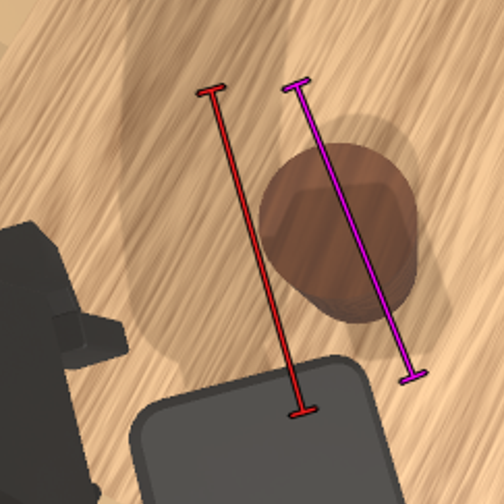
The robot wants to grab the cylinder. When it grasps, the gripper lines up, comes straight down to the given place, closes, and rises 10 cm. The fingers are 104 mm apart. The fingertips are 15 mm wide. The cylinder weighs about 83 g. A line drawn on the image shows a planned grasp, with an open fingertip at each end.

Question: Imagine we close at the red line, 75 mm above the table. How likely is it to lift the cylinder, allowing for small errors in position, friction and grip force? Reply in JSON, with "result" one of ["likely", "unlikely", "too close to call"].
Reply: {"result": "unlikely"}
